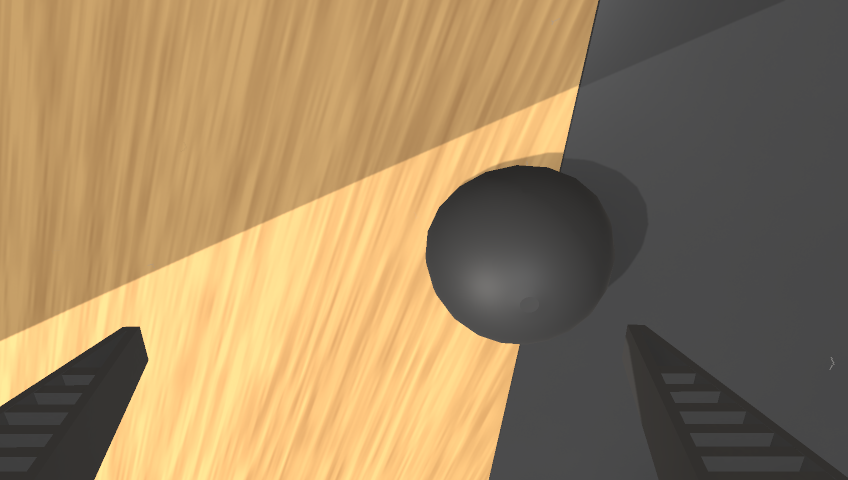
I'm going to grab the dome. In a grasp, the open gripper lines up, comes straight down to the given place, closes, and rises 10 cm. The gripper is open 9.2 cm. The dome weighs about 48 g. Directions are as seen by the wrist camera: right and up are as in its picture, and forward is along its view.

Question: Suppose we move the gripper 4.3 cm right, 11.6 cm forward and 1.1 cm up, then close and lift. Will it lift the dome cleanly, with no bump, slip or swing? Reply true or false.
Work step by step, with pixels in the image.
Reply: Open fingertips: (393, 264) and (653, 263)
Their height above the table: 0.7 cm
Way in: clear.
The fingers overlap it by 2.6 cm from their tips.
Width at the pads: 6.5 cm
Once gripped, the pads press on it about 15° from head-on.
Weight: about 48 g
Center of mass: (522, 269), 0.1 cm horizontally from the middle of where it's gripped
The pads can hold that.
Answer: true
